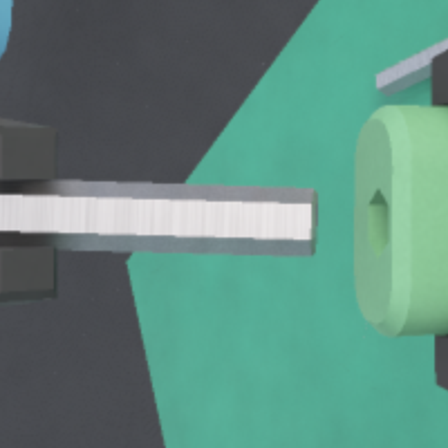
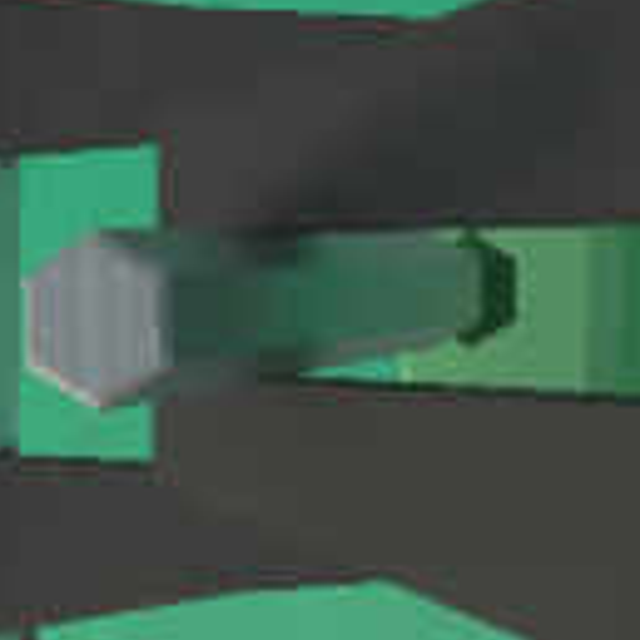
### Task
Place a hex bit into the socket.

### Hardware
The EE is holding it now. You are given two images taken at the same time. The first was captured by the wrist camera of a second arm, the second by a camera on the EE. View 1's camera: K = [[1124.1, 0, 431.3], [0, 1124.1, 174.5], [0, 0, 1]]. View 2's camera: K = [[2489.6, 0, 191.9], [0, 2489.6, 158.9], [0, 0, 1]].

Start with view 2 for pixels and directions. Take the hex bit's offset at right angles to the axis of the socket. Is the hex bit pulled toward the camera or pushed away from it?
pulled
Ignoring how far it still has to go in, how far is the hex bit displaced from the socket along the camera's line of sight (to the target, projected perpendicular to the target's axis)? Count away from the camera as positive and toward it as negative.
-1.6 mm
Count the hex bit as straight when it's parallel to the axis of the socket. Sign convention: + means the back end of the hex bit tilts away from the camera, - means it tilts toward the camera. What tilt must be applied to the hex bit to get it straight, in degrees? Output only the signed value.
+18
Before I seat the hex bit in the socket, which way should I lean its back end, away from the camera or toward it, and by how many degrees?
Away from the camera, by 18 degrees.
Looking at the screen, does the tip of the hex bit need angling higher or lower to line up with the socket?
Lower
